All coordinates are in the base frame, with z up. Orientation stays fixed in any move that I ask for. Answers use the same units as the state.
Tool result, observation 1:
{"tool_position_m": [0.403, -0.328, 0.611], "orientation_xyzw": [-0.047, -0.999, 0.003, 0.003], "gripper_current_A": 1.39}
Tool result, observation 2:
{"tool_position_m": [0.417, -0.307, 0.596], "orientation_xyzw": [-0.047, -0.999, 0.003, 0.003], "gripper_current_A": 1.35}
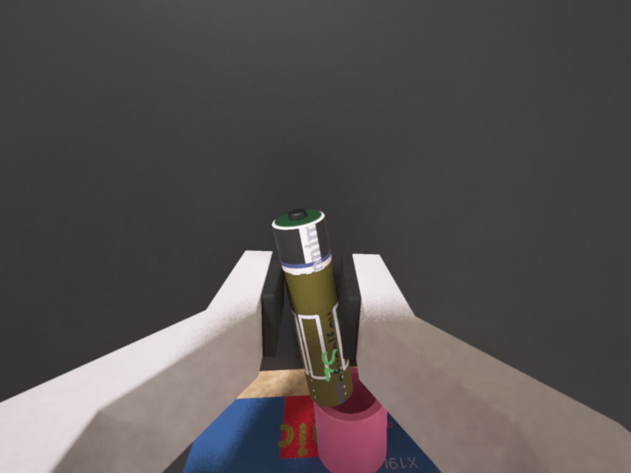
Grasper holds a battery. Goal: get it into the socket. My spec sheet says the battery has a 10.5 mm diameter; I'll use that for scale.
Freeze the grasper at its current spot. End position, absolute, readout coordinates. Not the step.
[0.417, -0.307, 0.596]
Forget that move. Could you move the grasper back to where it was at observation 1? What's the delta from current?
[-0.014, -0.021, 0.015]
